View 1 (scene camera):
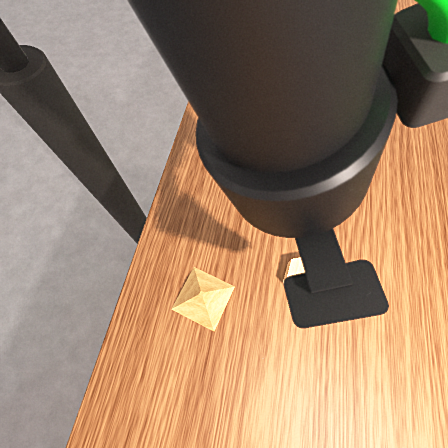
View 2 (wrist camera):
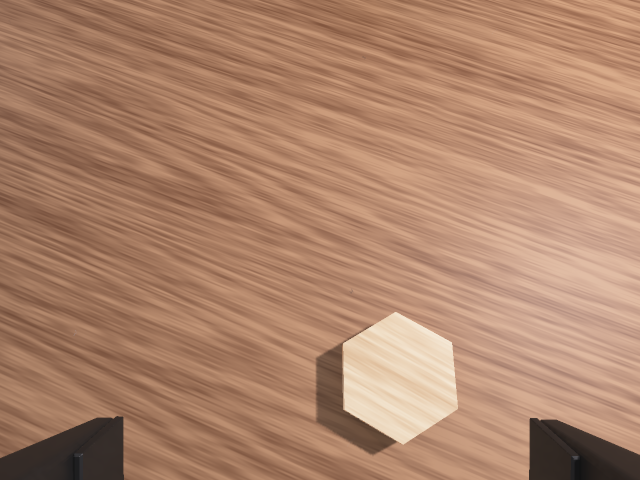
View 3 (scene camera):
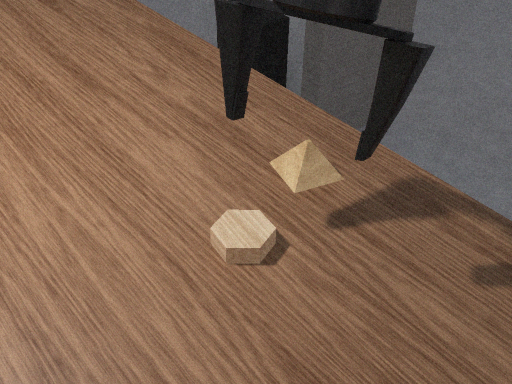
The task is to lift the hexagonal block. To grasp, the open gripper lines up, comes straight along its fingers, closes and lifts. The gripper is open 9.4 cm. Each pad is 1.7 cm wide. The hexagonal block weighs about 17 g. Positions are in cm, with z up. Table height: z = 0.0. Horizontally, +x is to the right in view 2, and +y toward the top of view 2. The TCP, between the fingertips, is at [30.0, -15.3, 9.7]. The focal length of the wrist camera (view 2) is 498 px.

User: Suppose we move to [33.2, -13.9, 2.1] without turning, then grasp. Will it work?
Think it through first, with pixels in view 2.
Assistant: Open fingertips: [286, 396] and [530, 397]
Their height above the table: 2.1 cm
Way in: clear.
Between the pads: nothing. They close 0.2 cm short of it.
Answer: No.
